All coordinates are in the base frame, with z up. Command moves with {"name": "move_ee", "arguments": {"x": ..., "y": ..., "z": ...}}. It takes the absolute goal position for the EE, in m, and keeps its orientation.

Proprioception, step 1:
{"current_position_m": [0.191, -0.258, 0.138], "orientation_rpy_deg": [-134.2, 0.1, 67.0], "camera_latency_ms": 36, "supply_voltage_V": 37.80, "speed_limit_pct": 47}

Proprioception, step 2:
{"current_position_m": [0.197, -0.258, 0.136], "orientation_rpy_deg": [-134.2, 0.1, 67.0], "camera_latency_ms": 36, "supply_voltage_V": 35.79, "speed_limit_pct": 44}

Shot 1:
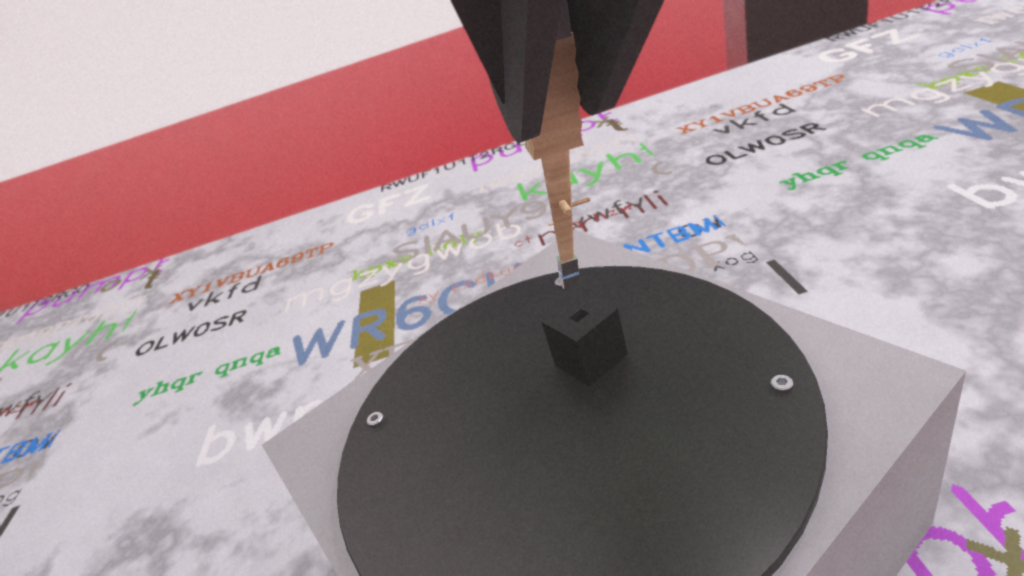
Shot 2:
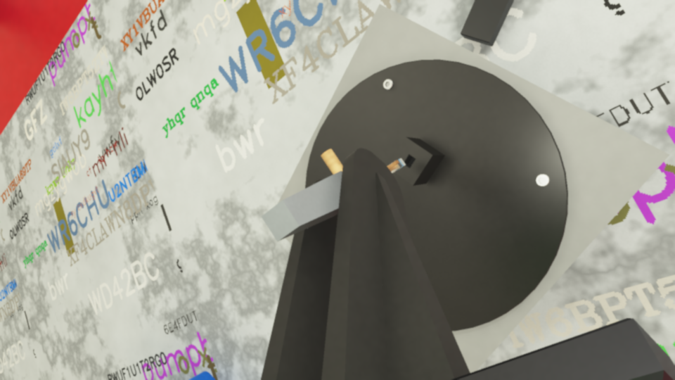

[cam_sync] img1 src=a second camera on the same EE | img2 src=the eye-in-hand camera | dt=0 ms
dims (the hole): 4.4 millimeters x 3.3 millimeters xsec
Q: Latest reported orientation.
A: [-134.2, 0.1, 67.0]
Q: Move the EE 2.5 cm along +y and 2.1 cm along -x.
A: {"name": "move_ee", "arguments": {"x": 0.176, "y": -0.233, "z": 0.136}}
